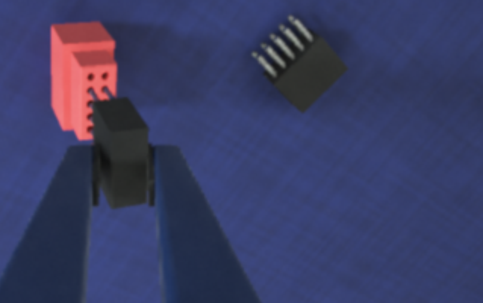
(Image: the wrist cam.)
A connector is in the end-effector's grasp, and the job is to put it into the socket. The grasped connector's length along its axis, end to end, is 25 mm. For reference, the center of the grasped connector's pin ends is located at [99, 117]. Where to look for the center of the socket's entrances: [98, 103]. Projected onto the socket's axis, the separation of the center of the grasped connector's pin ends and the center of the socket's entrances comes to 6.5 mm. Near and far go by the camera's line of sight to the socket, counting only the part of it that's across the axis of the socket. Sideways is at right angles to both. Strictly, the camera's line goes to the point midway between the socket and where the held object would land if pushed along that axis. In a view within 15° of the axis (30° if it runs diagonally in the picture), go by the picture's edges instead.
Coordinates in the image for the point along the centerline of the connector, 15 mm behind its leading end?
[116, 147]

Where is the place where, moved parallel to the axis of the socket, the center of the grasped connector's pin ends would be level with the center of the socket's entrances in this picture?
[92, 106]

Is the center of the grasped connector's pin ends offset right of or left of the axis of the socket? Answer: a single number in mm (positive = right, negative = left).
-1.4

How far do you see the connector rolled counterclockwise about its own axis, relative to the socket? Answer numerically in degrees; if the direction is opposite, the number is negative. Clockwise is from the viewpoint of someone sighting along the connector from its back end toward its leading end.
+2

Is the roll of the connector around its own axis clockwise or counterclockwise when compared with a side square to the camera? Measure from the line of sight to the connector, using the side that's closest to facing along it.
clockwise
